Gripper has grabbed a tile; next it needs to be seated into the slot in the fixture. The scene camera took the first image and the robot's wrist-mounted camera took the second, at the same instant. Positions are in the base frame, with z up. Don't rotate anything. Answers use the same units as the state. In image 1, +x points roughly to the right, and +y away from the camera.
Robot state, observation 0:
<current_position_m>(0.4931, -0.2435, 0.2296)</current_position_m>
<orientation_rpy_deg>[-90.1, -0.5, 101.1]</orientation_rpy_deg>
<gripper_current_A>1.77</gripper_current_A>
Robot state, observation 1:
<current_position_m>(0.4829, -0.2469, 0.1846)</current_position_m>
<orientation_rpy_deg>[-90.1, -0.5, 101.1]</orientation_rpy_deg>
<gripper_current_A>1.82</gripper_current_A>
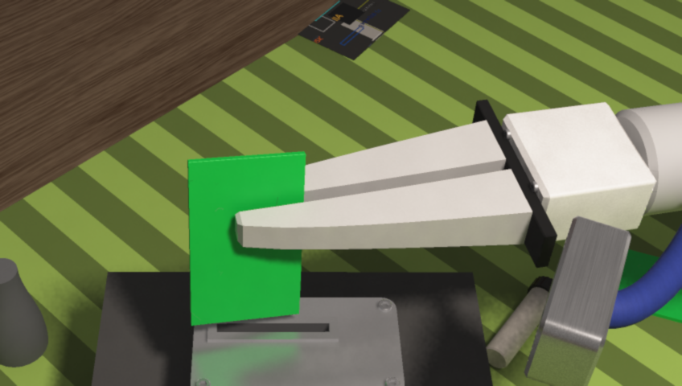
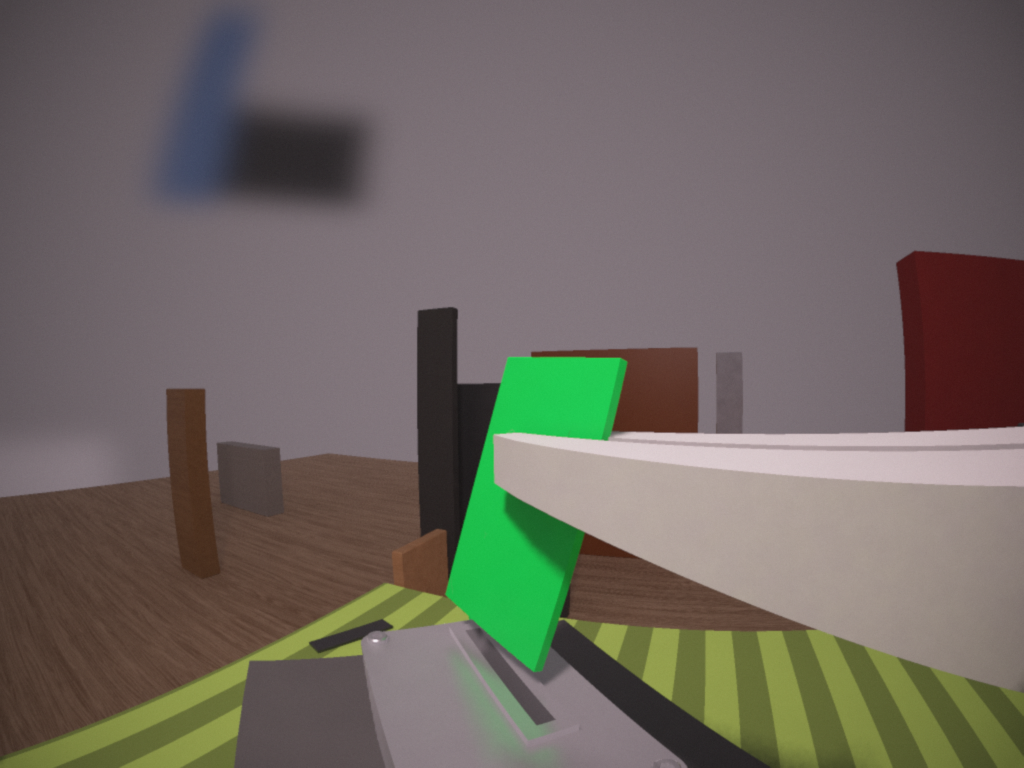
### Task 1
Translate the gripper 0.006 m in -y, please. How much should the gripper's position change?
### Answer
(0.0000, -0.0060, 0.0000)
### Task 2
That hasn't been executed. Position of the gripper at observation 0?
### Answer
(0.4931, -0.2435, 0.2296)
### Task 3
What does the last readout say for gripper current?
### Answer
1.82 A
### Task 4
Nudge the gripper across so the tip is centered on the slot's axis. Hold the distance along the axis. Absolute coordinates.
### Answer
(0.4955, -0.2471, 0.1846)
